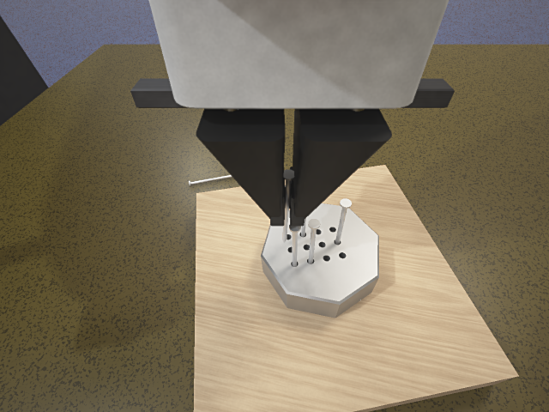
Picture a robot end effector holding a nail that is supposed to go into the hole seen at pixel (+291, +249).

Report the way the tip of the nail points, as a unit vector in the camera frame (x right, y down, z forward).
[-0.01, 0.63, 0.78]
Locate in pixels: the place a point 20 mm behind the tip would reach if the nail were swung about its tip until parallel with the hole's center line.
(283, 218)
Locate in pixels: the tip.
(284, 242)
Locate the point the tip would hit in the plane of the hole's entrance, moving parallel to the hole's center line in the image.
(284, 250)
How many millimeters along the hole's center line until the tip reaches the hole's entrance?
7.9 mm
